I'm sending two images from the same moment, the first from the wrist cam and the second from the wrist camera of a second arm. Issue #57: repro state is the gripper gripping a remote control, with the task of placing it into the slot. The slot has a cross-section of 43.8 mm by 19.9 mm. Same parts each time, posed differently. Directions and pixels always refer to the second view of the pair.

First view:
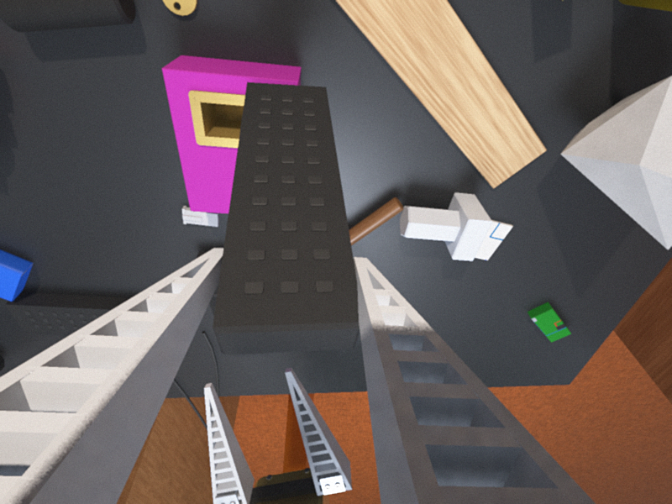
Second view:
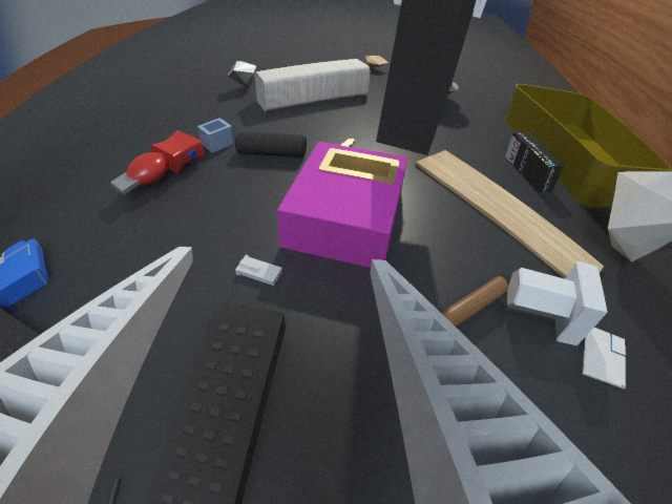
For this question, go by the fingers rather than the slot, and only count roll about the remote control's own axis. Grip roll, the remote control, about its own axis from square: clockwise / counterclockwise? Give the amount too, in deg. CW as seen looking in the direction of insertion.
Clockwise, 1 degree
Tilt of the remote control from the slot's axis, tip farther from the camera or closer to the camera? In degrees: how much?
Farther, 11 degrees
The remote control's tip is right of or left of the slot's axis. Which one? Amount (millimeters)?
Right, 29.8 mm
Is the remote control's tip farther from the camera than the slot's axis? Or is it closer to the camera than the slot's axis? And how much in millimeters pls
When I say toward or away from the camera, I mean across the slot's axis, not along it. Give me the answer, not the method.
Farther, 17.2 mm
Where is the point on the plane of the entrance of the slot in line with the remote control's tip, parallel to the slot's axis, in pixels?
[400, 157]
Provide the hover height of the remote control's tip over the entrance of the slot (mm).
13.4 mm

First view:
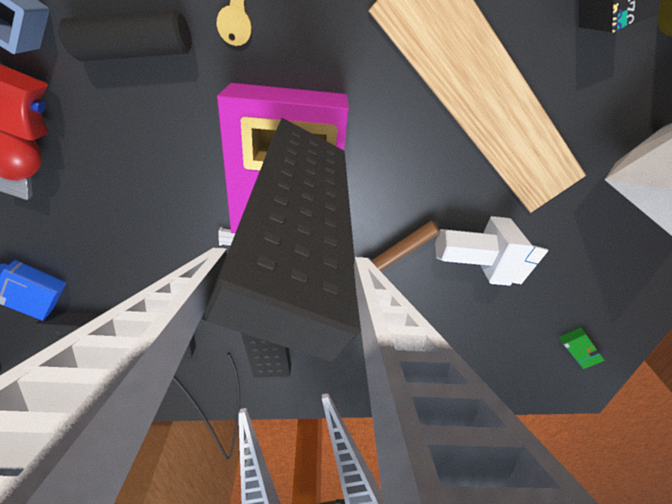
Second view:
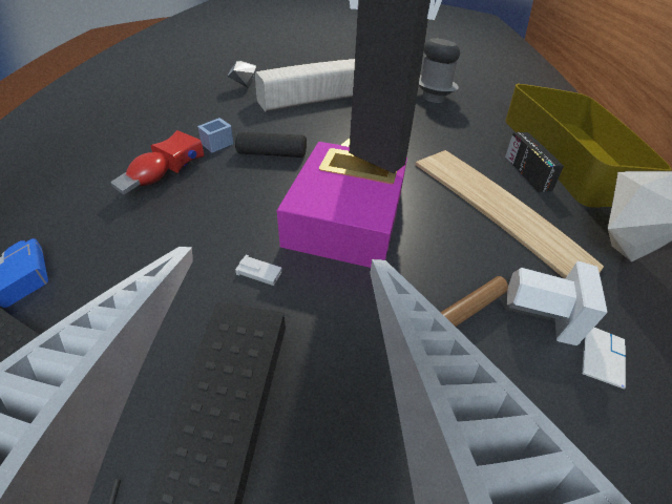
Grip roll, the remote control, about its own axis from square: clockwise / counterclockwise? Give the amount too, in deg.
Clockwise, 23 degrees
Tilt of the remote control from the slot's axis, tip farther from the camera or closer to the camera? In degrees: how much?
0 degrees
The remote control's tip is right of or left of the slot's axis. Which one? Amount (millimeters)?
Right, 11.8 mm
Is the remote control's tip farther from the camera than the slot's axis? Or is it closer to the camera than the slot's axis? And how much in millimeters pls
Farther, 2.2 mm
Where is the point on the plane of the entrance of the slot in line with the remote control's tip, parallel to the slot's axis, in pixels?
[376, 164]
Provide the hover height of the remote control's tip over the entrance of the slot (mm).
4.1 mm
